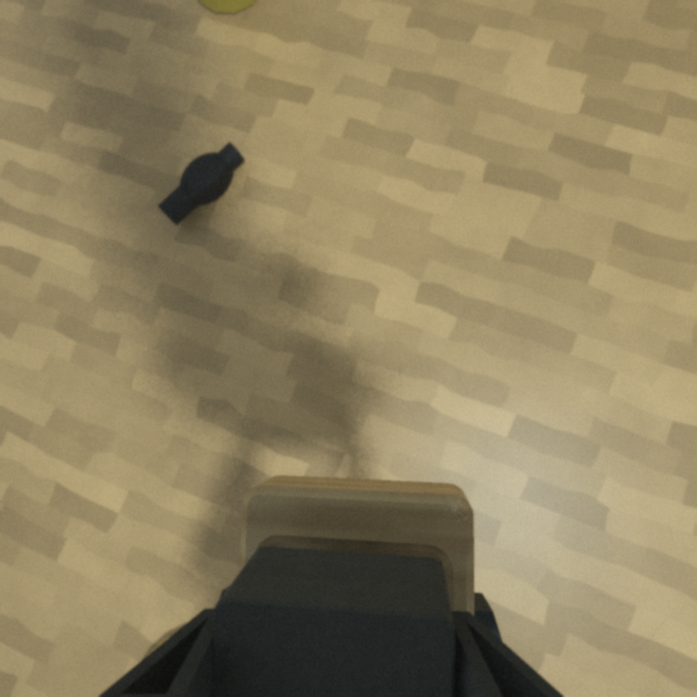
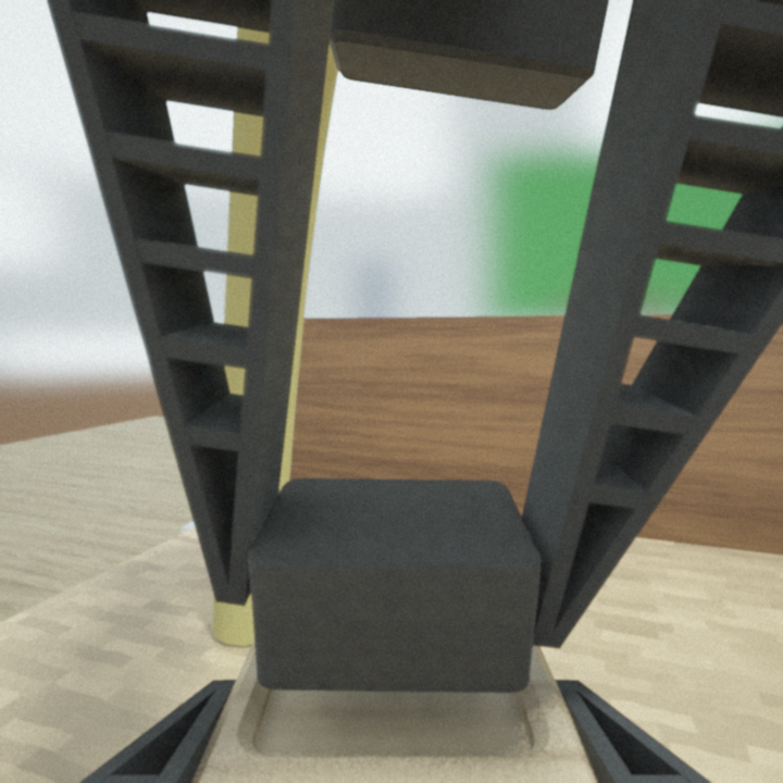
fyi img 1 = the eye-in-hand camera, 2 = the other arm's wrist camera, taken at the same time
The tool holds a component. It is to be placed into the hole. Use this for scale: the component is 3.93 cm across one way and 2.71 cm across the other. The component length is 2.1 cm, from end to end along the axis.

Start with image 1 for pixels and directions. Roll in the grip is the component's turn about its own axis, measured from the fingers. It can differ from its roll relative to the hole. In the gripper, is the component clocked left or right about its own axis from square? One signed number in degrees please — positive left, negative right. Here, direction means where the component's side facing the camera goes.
0.5
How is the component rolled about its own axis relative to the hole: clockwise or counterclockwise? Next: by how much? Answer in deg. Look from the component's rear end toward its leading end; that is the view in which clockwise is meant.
Clockwise, 0.2°
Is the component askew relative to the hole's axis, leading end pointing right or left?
Left
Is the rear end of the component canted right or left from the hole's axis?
Right
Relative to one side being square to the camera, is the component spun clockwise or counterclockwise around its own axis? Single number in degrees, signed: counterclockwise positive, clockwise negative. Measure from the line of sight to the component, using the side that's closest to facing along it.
11.9
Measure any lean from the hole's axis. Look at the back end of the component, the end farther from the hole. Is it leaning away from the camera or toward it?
Away
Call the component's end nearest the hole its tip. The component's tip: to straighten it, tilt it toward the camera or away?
Away, by 6.0°.
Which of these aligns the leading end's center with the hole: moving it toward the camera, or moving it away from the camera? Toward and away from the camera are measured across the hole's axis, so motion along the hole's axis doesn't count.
Away
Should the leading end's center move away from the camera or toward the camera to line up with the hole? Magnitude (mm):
Away, 2.5 mm
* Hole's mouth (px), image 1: (349,615)
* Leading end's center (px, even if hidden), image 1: (345,616)
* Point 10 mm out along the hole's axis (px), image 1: (343,638)
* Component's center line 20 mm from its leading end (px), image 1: (329,689)
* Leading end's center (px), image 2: (393,627)
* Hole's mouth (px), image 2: (393,675)
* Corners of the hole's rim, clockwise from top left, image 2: (287,625), (500,625), (541,745), (245,745)
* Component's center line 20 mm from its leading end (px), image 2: (395,517)
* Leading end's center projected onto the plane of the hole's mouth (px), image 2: (393,665)
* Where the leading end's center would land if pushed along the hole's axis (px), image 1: (350,602)
